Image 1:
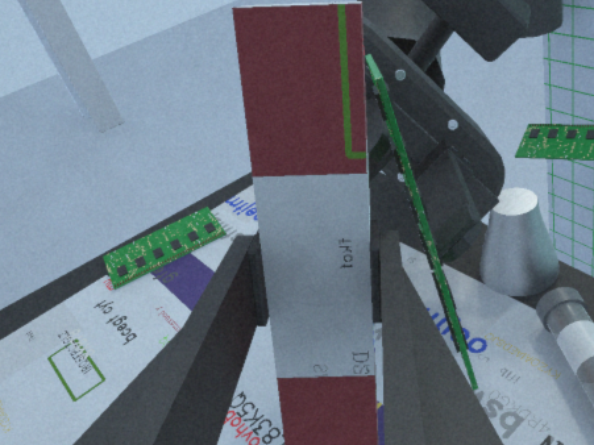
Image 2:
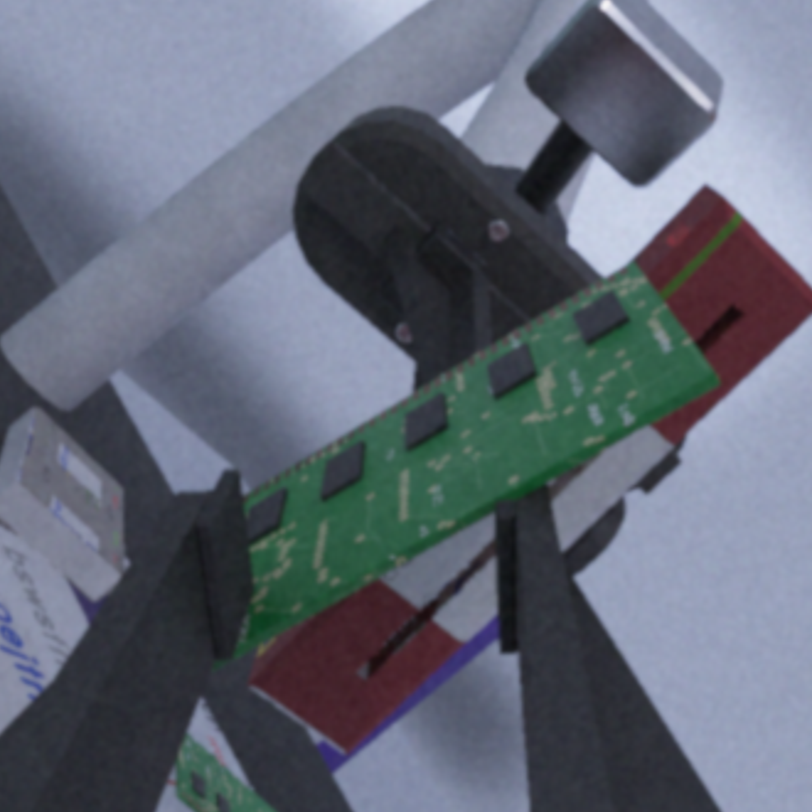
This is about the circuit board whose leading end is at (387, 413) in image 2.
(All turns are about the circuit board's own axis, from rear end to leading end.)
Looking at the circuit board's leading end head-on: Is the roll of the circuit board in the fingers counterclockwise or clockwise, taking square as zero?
clockwise
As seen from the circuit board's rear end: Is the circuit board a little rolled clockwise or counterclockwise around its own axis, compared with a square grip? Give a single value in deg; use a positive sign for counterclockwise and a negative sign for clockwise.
29.9
